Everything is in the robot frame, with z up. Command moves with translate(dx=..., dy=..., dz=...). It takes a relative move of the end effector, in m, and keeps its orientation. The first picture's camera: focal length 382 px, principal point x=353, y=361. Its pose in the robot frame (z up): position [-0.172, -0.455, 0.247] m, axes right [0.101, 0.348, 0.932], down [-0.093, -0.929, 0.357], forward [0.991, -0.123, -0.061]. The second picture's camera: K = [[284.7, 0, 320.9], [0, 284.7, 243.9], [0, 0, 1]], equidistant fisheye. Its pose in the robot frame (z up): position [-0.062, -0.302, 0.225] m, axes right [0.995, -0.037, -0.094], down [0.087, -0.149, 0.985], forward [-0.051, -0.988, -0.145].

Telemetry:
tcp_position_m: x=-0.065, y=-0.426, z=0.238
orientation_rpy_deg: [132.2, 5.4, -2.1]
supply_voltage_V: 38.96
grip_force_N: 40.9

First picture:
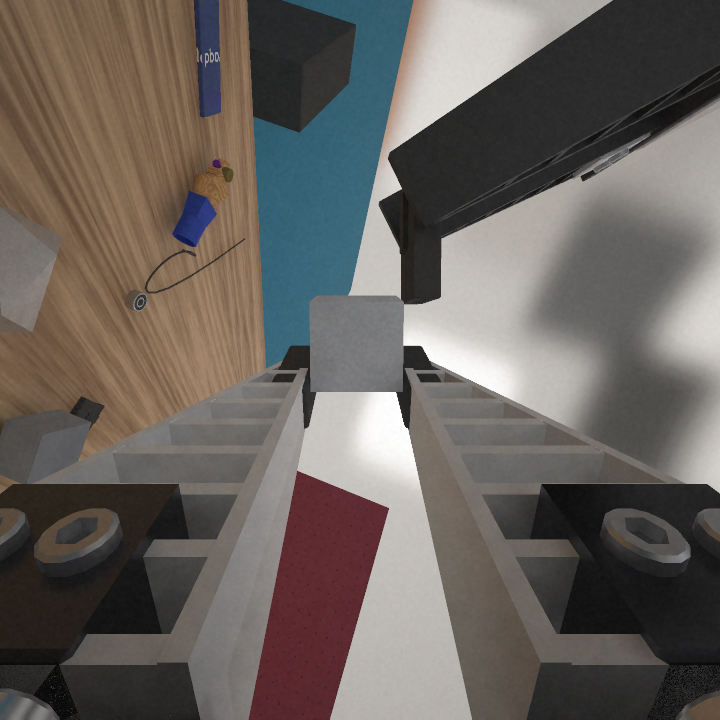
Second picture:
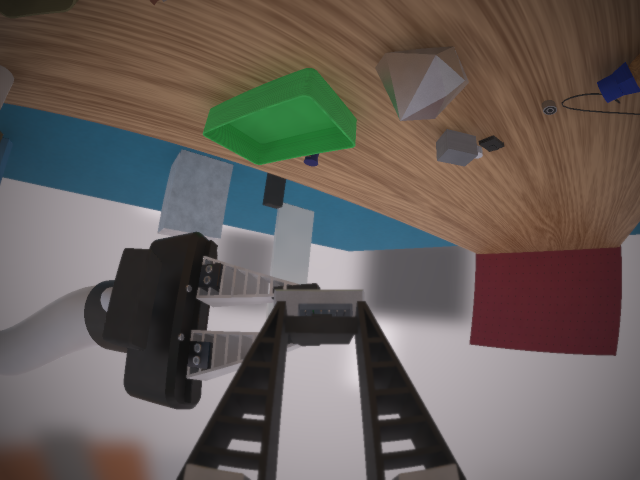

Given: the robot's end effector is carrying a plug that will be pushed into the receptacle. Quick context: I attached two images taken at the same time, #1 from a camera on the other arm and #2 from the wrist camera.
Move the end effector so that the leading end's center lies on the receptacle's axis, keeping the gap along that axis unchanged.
translate(dx=0.000, dy=-0.005, dz=-0.014)
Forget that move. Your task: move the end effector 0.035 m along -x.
translate(dx=-0.035, dy=0.000, dz=0.000)
